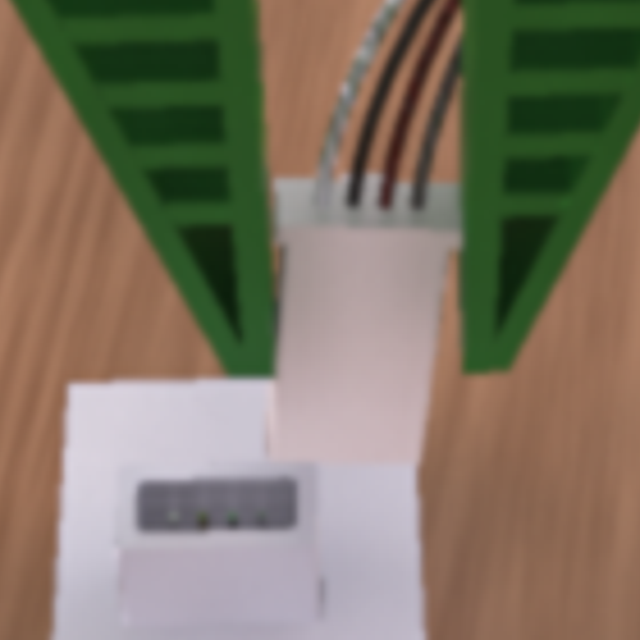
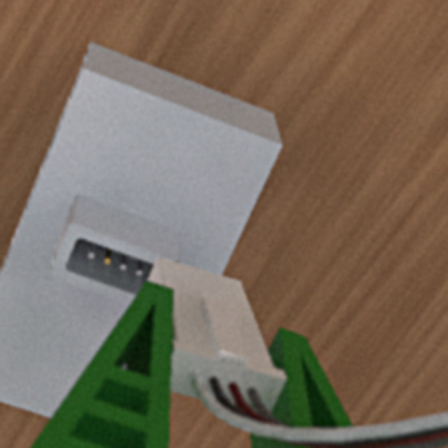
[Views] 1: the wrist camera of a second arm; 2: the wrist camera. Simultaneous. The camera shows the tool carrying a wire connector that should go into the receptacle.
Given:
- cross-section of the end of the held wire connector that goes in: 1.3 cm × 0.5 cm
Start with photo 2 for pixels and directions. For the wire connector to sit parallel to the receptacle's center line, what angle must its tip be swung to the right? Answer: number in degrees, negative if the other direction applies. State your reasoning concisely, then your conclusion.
Tip at (193, 283)
20 mm back along its center line: (214, 353)
If it were straight, that would be at (196, 356)
The difference has a component of 17.4 px to the right
At about 7.95 px/mm, that's 17.4 / 7.95 = 2.2 mm
Its back end leans asin(2.2 / 20) = 6° that way, so its tip points to the left
Answer: 6
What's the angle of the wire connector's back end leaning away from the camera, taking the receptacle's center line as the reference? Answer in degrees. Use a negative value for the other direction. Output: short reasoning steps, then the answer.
Tip at (193, 283)
20 mm back along its center line: (214, 353)
If it were straight, that would be at (196, 356)
The difference has a component of 3.3 px nearer to the camera
At about 6.94 px/mm, that's 3.3 / 6.94 = 0.5 mm
Its back end leans asin(0.5 / 20) = 1° that way, so its tip points further from the camera
Answer: -1
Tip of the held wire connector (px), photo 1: (342, 444)
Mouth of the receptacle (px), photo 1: (216, 504)
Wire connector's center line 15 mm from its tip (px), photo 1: (356, 316)
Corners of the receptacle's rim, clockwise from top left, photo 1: (136, 480), (297, 476), (297, 529), (134, 533)
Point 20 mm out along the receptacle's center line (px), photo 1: (203, 347)
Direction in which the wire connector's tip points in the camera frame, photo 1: [-0.06, 0.72, 0.69]
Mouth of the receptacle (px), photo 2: (114, 269)
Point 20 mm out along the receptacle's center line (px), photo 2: (107, 339)
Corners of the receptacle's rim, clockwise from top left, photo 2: (77, 236), (166, 268), (151, 300), (63, 269)
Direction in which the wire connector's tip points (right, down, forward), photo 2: [-0.15, -0.31, 0.94]
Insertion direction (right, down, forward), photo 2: [-0.04, -0.33, 0.94]
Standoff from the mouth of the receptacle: 3.2 mm
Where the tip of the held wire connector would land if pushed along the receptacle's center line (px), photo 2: (193, 273)
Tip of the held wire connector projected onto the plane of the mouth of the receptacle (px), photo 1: (343, 468)
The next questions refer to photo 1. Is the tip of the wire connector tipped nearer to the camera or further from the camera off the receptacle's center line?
Nearer
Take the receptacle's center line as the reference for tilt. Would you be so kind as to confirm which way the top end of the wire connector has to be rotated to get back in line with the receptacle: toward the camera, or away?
Toward
